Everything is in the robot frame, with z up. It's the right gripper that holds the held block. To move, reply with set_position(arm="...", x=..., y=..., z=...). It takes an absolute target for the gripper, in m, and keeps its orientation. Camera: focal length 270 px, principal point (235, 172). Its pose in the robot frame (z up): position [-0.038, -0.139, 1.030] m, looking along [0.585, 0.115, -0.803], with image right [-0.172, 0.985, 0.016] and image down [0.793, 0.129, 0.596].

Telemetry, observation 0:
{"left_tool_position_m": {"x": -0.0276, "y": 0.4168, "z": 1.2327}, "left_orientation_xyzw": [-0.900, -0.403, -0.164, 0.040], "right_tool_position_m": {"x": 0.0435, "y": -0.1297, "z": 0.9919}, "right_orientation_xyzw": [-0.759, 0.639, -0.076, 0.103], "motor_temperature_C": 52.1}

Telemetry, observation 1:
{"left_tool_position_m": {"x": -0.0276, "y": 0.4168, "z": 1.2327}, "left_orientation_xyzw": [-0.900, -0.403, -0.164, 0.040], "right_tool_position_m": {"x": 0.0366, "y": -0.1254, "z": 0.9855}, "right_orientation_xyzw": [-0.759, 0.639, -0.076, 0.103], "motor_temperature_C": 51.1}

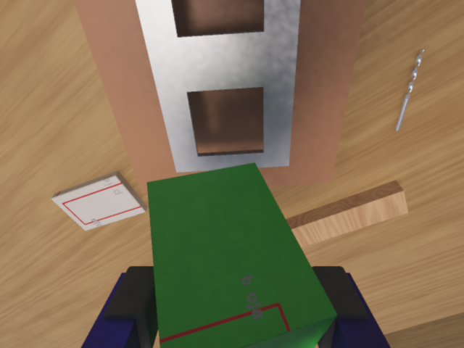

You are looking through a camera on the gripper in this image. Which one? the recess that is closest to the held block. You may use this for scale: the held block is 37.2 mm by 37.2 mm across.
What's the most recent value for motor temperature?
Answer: 51.1 C
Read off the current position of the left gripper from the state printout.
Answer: {"x": -0.0276, "y": 0.4168, "z": 1.2327}
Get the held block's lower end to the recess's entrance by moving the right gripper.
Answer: set_position(arm="right", x=0.0274, y=-0.1187, z=0.9311)
